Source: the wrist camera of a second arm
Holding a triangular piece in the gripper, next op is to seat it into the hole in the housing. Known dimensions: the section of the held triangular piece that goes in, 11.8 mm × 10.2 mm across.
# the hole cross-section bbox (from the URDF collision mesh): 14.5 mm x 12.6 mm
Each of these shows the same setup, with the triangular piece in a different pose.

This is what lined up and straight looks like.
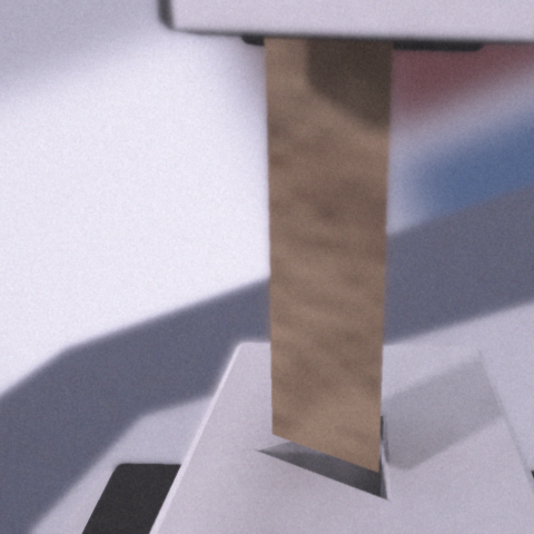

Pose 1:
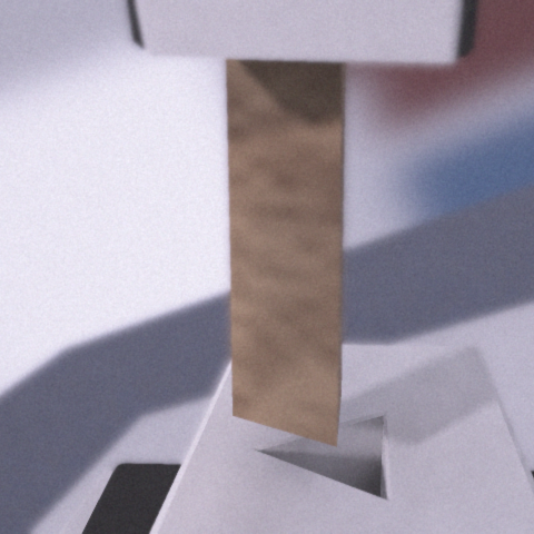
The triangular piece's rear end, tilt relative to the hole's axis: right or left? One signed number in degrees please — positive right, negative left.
0
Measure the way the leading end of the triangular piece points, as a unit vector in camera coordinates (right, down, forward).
[-0.02, 0.98, 0.21]

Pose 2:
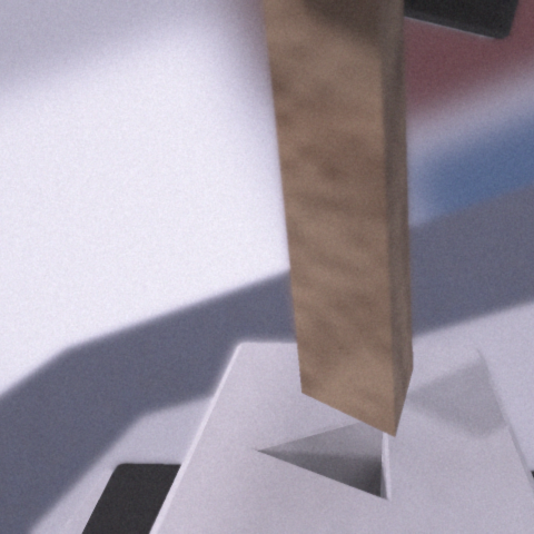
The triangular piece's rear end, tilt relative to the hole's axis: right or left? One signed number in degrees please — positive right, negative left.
-4
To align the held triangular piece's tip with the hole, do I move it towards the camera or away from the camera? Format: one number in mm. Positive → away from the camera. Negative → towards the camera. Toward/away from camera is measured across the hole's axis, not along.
-0.2
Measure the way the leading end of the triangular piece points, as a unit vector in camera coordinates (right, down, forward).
[0.05, 0.93, 0.37]

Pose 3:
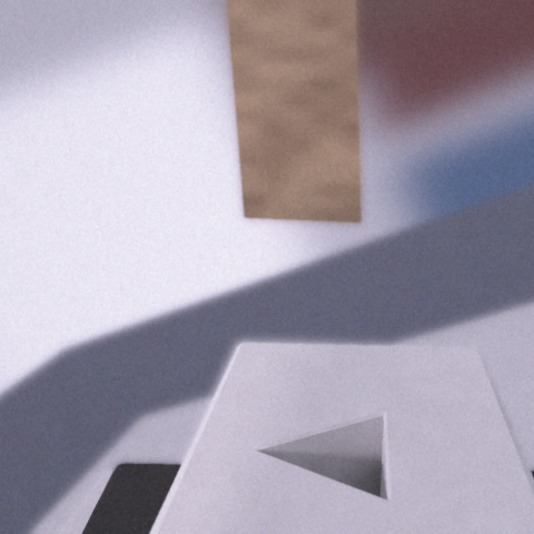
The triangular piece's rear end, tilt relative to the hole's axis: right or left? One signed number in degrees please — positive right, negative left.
-3
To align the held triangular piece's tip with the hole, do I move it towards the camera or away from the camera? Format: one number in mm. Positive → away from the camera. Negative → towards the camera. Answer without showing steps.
-7.1
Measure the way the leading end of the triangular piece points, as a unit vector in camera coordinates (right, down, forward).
[0.02, 0.96, 0.29]
